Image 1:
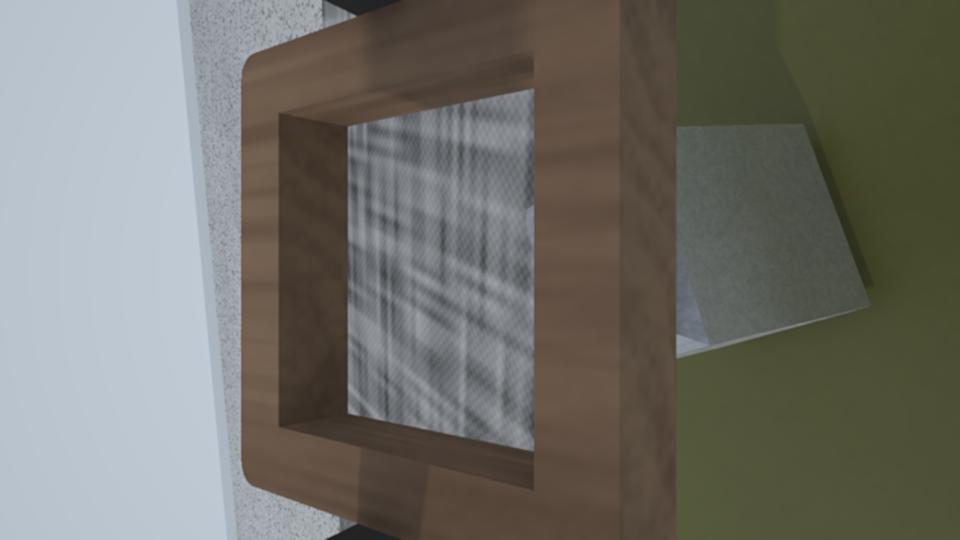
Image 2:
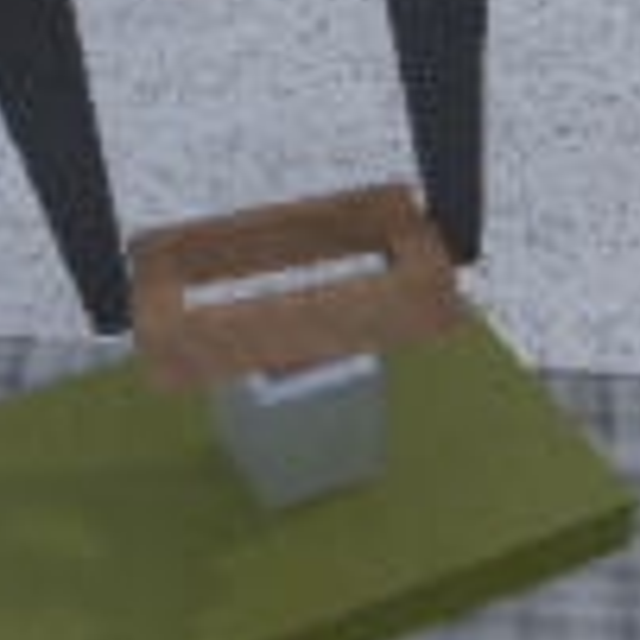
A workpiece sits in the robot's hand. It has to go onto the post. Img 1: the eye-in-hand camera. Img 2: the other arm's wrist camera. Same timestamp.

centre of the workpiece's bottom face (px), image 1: (454,269)
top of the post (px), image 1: (588,269)
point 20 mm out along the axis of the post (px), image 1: (394,299)
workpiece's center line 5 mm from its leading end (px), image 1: (416,269)
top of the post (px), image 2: (293,338)
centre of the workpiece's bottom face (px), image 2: (289,306)
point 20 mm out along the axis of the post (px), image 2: (292,235)
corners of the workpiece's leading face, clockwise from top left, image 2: (137,284), (413,230), (466,332), (145,395)
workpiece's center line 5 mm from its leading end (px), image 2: (284,274)
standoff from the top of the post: 11.4 mm
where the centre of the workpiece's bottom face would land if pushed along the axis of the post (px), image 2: (290,363)
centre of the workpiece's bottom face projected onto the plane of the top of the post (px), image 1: (552,256)
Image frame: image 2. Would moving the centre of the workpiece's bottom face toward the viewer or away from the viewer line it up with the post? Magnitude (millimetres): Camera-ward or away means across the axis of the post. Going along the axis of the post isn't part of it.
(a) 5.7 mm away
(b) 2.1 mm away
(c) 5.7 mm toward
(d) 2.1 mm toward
a
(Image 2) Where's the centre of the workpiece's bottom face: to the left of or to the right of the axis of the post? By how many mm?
left, 0.5 mm
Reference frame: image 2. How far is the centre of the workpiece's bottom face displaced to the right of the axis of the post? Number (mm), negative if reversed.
-0.5
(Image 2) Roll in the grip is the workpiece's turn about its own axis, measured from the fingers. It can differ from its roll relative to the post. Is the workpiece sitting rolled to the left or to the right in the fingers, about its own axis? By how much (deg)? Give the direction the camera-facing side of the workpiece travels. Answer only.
0°
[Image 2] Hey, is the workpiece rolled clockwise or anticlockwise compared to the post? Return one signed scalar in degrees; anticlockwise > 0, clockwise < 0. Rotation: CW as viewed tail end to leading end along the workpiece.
-18
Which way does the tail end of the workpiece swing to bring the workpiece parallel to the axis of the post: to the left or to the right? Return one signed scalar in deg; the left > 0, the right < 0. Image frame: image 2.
-9
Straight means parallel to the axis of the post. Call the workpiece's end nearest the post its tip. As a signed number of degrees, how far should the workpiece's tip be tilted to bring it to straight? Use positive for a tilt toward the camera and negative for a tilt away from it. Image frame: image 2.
-19°
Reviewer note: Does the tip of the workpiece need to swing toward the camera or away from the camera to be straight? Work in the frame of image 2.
The tip needs to swing 19° away from the camera.
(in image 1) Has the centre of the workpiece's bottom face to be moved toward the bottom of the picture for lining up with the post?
yes
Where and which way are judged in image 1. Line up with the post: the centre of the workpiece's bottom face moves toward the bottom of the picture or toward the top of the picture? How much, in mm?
down, 1.8 mm
